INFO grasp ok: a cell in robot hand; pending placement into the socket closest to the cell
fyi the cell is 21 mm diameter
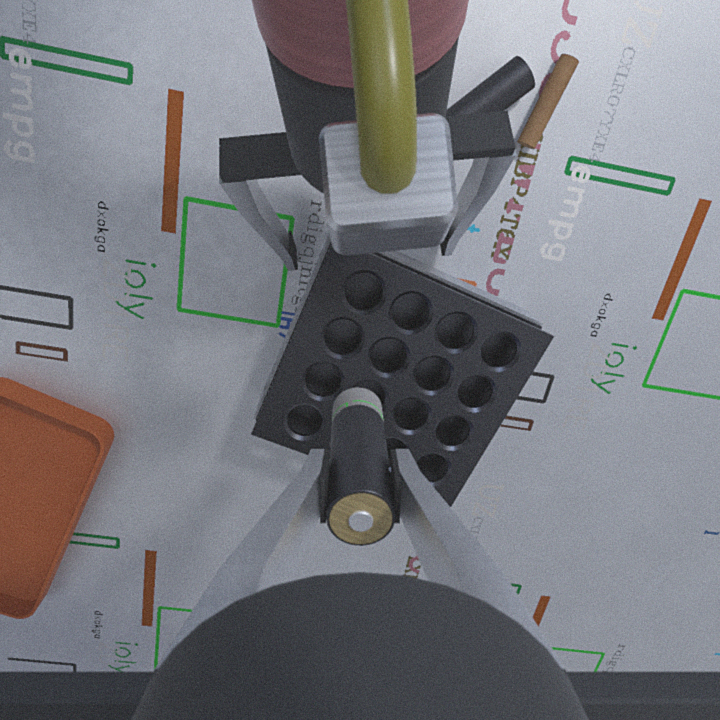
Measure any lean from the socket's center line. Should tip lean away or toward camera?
away
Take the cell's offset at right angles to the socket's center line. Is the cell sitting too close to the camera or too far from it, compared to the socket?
Too far
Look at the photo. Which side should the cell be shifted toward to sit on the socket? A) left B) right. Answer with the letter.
A
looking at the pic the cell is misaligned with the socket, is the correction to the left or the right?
to the left
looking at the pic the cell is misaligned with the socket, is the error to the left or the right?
to the right
